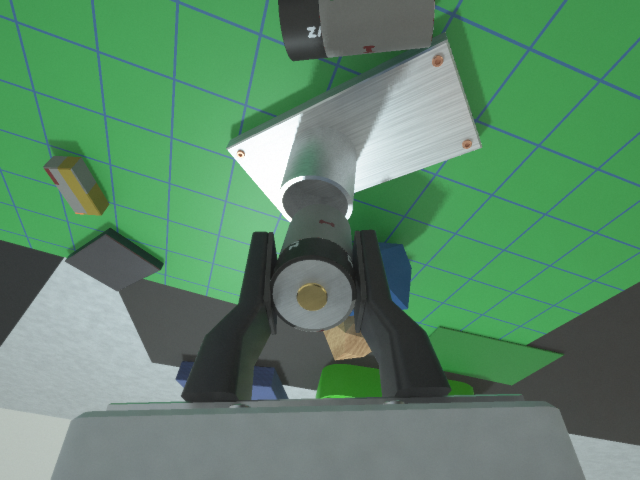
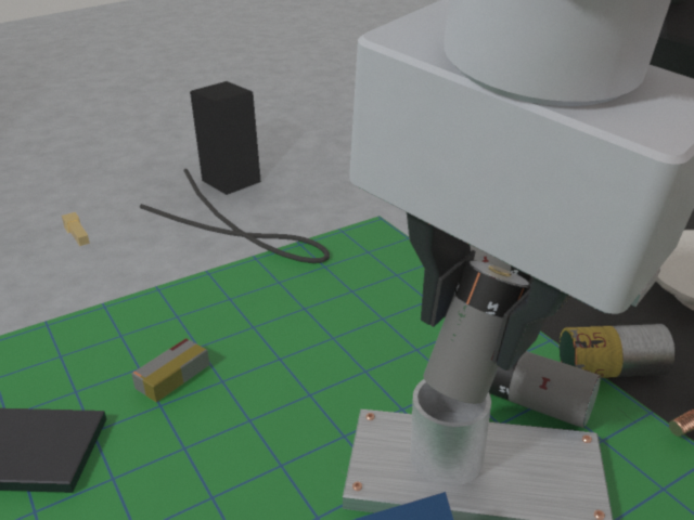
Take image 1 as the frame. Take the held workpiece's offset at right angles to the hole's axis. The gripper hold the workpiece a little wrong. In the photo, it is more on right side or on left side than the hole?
Right side
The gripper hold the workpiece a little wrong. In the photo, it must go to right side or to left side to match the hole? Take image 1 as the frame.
Left side
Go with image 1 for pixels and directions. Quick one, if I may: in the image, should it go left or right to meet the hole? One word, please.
left
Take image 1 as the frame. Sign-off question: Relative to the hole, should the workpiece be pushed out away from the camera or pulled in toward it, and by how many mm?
In toward the camera, 4.6 mm
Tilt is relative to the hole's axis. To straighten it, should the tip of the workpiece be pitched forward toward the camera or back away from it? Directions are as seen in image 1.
The tip should be pitched forward toward the camera.
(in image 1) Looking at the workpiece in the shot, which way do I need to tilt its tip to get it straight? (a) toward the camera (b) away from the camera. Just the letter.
a
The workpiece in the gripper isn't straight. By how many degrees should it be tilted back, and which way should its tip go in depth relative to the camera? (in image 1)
26°, tip toward the camera
